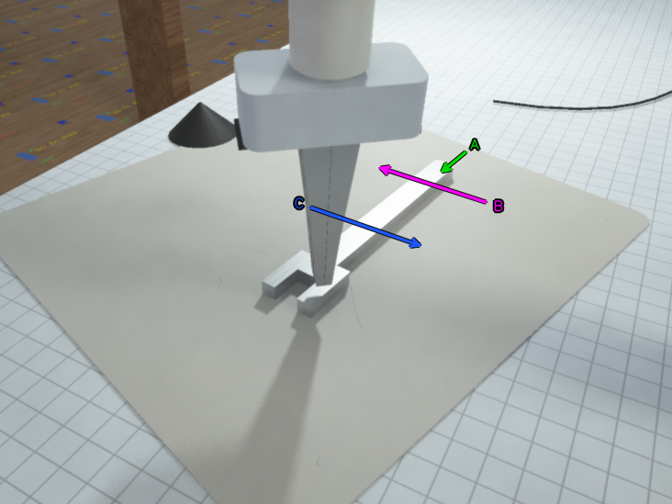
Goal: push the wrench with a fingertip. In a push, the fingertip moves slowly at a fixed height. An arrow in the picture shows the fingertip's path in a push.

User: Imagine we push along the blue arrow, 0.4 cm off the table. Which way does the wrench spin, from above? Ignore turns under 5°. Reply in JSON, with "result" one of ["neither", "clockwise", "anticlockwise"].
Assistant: {"result": "clockwise"}
